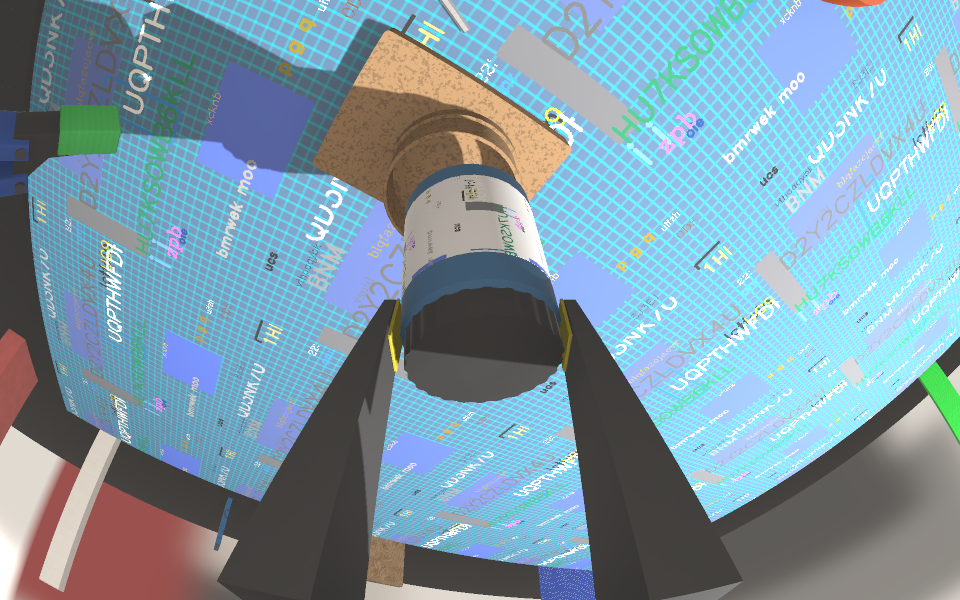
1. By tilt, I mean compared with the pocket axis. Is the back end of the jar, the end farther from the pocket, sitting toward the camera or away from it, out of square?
Away from it
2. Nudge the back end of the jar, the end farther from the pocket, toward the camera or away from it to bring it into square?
Toward the camera
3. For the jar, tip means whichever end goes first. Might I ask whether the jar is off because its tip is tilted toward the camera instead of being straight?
Yes
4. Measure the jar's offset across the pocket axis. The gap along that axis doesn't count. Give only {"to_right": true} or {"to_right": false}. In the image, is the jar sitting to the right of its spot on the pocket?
{"to_right": true}
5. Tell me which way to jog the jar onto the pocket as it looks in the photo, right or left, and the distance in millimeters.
Left, 8 millimeters
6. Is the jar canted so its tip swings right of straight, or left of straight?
Left
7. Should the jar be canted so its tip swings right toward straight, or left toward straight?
Right
